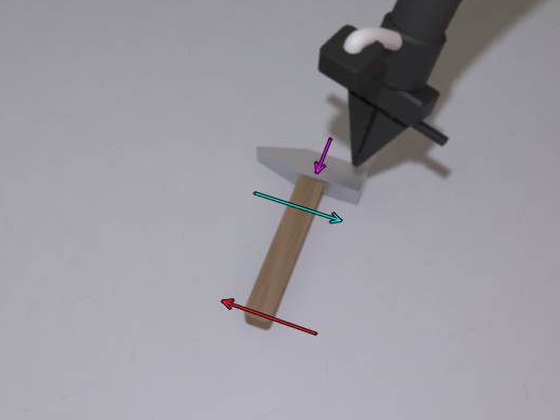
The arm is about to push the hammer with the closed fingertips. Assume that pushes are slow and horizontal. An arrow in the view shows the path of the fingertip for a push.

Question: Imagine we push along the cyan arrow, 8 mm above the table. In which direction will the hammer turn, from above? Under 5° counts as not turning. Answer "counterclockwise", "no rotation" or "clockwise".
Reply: counterclockwise
